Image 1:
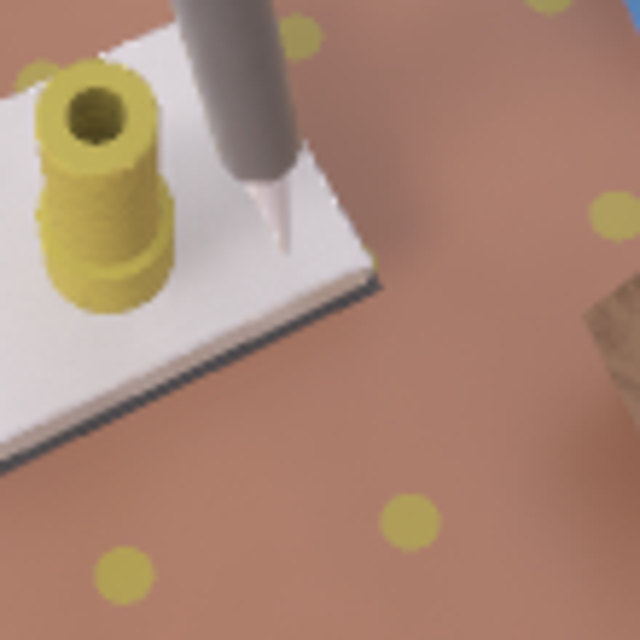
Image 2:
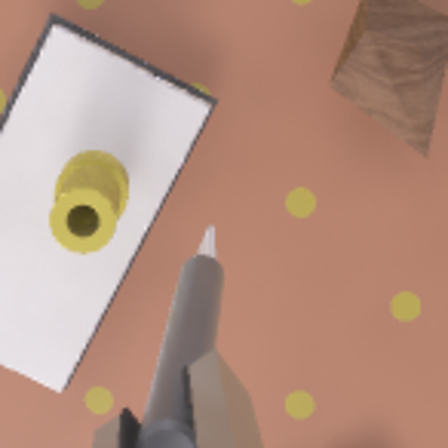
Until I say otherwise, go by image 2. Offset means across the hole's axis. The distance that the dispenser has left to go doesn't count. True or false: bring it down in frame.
False
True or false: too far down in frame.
True
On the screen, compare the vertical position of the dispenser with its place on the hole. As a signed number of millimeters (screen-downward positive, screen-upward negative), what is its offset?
+1.2 mm
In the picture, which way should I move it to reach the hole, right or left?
left
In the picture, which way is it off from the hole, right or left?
right
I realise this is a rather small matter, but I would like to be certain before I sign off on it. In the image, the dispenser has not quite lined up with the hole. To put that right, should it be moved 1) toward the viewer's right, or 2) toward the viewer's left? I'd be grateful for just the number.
2
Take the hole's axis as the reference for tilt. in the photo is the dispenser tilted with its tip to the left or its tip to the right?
right
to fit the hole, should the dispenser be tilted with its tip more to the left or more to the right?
left
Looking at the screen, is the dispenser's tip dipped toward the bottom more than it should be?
No
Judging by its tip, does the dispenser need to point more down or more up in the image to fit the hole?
down
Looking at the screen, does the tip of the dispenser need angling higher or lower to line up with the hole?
Lower
